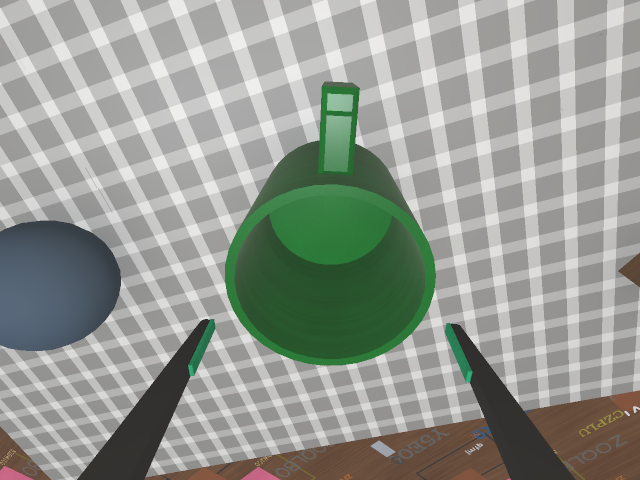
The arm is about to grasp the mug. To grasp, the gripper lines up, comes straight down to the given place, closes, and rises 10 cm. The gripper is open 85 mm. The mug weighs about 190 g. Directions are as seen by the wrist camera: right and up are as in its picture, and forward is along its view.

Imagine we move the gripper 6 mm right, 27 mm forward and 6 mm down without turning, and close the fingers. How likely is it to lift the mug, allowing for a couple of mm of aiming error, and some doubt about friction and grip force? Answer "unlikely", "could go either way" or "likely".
unlikely

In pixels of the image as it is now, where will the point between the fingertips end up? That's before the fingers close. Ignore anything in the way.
(341, 324)
